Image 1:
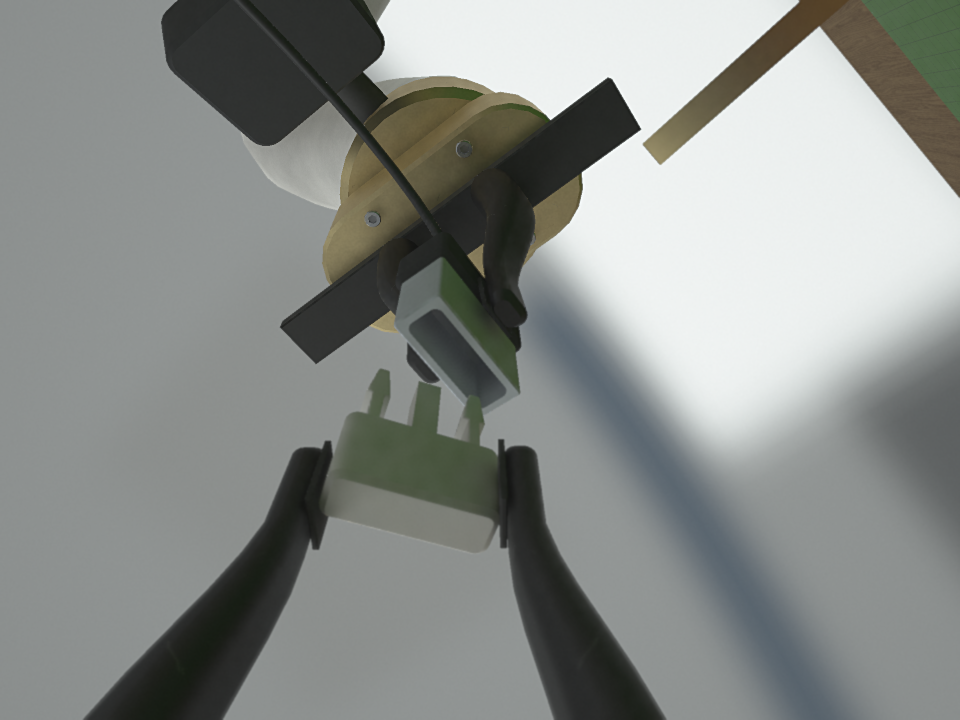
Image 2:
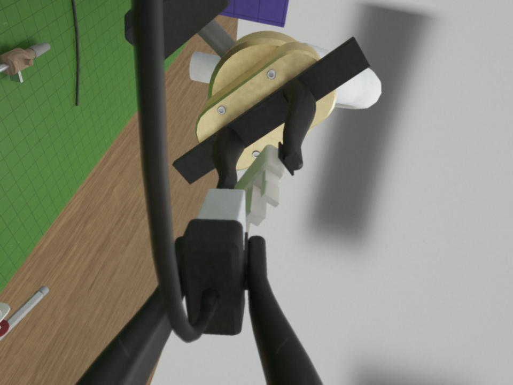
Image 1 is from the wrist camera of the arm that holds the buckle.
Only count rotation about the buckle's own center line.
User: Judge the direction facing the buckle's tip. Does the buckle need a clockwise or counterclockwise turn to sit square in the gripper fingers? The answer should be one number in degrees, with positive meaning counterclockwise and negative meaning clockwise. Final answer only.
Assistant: -19
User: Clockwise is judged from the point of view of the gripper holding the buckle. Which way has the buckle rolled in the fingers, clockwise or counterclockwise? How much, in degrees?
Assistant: clockwise, 19°
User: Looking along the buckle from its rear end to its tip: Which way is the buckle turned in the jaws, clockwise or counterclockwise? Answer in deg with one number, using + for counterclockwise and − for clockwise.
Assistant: -19
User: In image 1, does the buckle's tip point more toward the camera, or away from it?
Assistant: away
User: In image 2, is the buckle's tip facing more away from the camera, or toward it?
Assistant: toward
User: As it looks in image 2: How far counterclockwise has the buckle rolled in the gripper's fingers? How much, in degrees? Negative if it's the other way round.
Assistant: +19
